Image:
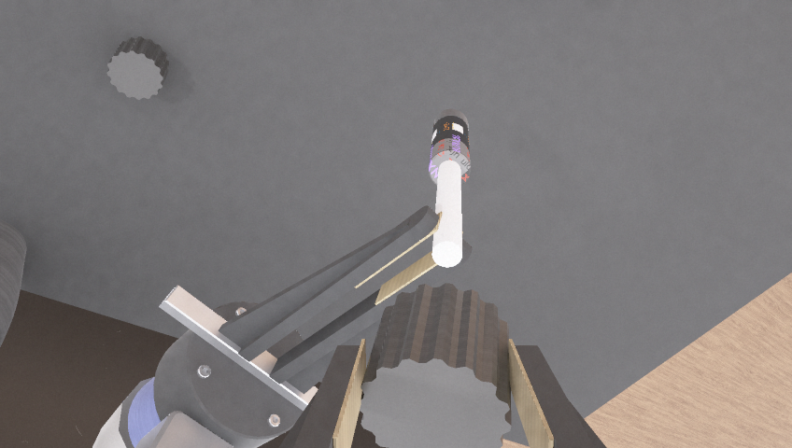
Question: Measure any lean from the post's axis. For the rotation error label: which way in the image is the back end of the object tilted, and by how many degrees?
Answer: Left, 4.2°
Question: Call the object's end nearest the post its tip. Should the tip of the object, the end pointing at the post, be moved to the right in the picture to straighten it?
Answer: No
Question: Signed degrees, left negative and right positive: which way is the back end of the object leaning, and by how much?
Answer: -4.2°
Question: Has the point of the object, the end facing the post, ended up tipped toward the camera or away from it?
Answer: Toward the camera
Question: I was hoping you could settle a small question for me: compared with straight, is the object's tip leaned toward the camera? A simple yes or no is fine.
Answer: Yes
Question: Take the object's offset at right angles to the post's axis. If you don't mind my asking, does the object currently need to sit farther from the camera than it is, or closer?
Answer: closer
